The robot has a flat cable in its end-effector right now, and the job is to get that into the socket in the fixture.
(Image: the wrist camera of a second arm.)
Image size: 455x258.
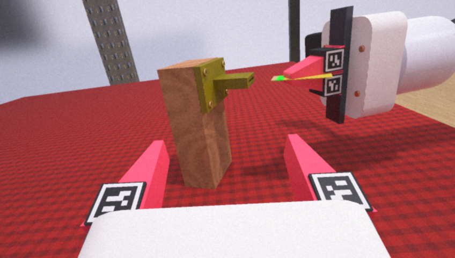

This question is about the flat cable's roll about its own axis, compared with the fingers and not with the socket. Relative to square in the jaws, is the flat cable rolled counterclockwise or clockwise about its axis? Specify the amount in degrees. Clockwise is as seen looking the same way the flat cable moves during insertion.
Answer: 0 degrees

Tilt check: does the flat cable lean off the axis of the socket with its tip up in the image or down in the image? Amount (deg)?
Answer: 0 degrees

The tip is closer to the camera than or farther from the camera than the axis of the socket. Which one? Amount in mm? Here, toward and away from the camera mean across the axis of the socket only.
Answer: Hard to tell from this view: probably between 10.0 mm closer and 5.0 mm farther. I'd look again from closer, or from another side.

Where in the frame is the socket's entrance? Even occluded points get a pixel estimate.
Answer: [251, 79]

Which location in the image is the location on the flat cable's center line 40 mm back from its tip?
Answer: [323, 75]

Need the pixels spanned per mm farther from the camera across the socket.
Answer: 0.3

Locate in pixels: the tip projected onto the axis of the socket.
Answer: [272, 78]

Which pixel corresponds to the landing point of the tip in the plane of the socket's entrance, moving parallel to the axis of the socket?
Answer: [251, 79]
